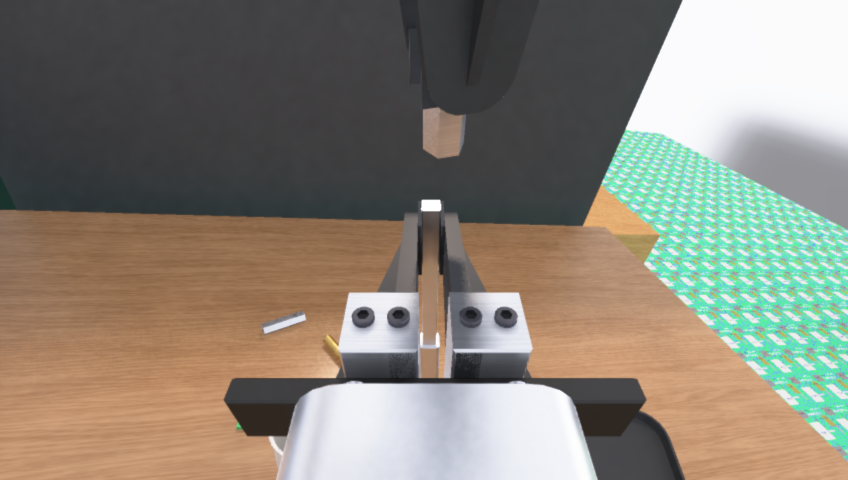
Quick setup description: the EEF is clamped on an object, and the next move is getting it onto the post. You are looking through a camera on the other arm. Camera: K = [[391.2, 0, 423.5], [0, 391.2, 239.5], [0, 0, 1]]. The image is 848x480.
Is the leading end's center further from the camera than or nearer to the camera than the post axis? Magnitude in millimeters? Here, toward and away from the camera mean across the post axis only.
0 mm
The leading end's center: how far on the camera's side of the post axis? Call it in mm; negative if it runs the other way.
0
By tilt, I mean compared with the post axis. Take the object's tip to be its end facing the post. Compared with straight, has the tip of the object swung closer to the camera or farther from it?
farther
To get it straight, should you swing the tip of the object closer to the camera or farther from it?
closer
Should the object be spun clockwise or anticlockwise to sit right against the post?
clockwise
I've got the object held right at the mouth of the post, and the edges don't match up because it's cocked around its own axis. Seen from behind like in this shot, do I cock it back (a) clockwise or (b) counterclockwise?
a
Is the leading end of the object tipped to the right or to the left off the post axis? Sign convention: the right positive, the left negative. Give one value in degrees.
-0.6
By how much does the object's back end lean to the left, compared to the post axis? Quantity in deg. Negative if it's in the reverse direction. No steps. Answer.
-0.6
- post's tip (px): (431, 205)
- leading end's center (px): (443, 146)
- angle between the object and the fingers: 0.0°
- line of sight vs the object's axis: 52.9°
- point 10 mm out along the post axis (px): (431, 179)
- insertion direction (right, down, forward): [0.00, 0.80, 0.61]
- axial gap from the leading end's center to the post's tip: 21 mm
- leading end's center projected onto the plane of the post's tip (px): (441, 204)
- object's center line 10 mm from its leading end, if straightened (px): (444, 114)
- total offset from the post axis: 4 mm
